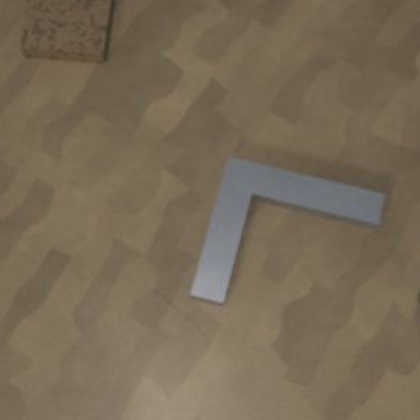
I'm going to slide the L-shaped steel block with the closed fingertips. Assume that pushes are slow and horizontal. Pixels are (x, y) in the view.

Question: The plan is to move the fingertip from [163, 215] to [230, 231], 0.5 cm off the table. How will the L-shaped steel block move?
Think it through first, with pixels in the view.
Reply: In the view, it goes mostly right.
The center of mass is at [269, 214].
The push's line passes below the center of mass.
Pushing right, below the center of mass, turns it counterclockwise.
Answer: It slides, and turns counterclockwise by about 15° (seen from above).
